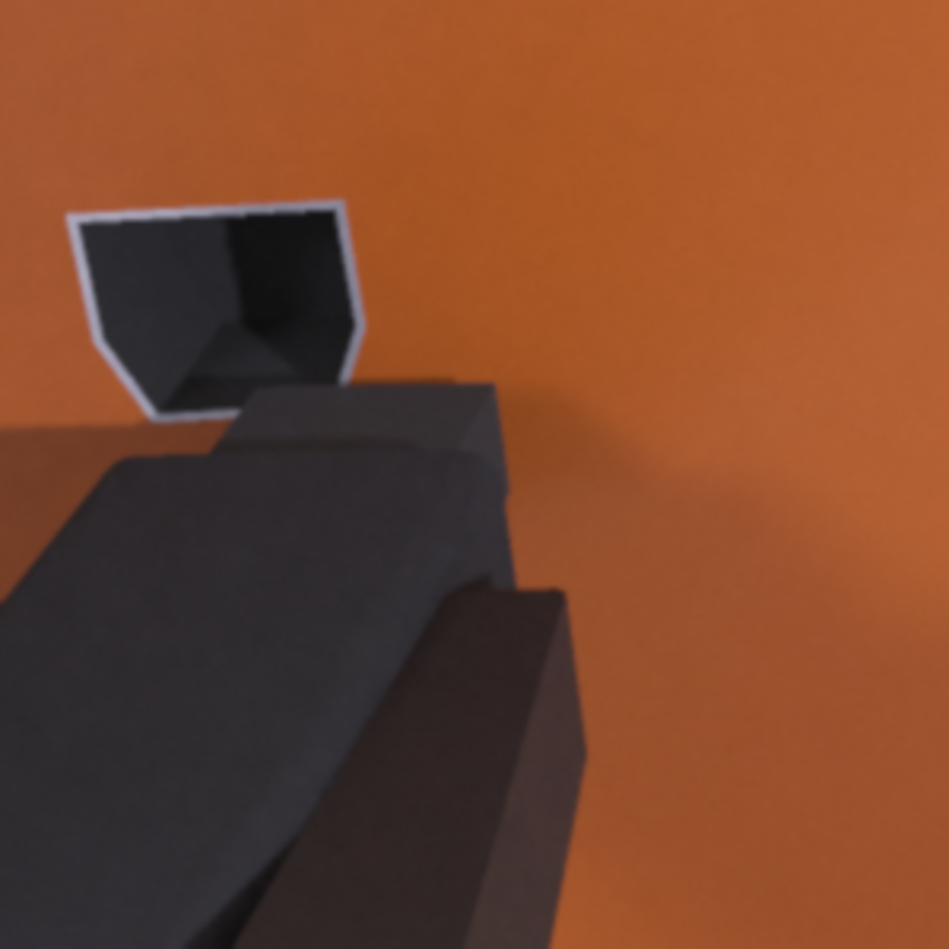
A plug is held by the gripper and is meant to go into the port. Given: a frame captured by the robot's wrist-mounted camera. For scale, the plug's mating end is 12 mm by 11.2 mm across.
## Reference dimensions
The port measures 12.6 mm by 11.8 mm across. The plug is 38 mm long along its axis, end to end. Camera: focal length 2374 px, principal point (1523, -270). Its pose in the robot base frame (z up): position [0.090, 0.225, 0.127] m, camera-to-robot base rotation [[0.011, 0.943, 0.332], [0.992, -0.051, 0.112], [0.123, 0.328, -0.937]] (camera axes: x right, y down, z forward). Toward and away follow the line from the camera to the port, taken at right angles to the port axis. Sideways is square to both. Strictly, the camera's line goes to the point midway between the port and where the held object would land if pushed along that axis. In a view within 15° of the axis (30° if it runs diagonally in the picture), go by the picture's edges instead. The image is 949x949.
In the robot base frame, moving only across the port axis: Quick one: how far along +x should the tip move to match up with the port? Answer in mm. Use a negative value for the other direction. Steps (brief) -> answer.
Move right ≈ -11.3 mm, along [0.57, 0.82, 0.00]
Move farther from the camera ≈ -3.2 mm, along [0.82, -0.57, 0.00]
x: -11.3 × 0.57 + -3.2 × 0.82 = -9.1 mm
Answer: -9.1
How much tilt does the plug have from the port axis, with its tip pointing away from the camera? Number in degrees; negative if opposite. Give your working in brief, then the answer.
Tip at (392, 472)
30 mm back along its center line: (114, 927)
If it were straight, that would be at (157, 923)
The difference has a component of 20.0 px farther from the camera
At about 19.96 px/mm, that's 20.0 / 19.96 = 1.0 mm
Its rear end leans asin(1.0 / 30) = 2° that way, so its tip points closer to the camera
Answer: -2
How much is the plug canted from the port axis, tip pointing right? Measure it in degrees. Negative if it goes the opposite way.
3
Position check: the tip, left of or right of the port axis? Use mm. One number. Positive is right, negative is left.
11.3
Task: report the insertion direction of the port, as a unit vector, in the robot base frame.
[0.00, 0.00, -1.00]
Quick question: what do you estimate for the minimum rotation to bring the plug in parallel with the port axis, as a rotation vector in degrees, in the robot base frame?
[-3, 0, 0]
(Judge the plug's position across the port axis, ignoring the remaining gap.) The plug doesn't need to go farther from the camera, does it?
No, it doesn't.
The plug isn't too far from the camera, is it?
Yes, it is.
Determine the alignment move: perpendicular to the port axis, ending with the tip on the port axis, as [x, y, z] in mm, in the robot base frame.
[-9.1, -7.5, 0.0]
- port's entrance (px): (226, 313)
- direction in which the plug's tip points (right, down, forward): [-0.07, -0.33, 0.94]
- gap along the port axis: 2.1 mm
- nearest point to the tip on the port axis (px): (211, 335)
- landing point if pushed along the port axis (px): (405, 448)
